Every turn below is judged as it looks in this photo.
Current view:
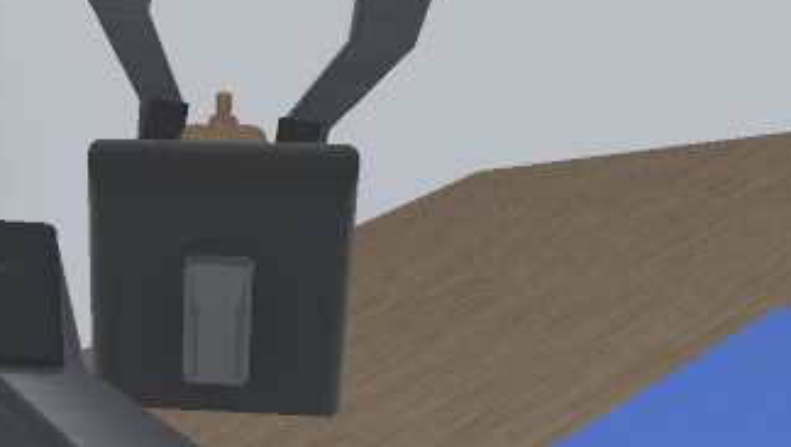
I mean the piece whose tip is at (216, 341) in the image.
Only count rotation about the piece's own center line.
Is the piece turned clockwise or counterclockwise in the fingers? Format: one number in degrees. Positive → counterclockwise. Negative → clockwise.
7.2
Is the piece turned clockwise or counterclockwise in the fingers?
Counterclockwise
